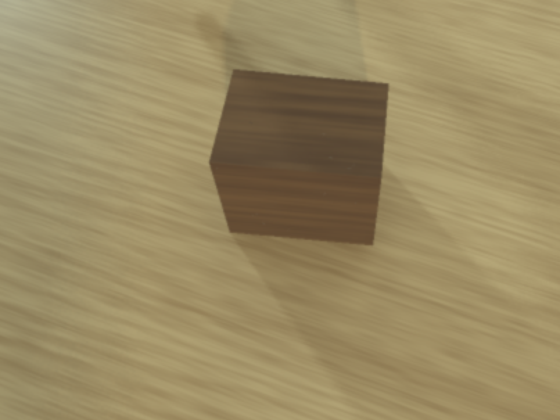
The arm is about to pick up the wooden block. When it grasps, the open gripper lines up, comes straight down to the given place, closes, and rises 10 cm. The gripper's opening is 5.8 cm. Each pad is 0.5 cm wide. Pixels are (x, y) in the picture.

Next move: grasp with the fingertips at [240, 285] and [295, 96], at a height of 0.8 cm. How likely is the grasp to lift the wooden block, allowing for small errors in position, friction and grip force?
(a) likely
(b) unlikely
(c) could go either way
a
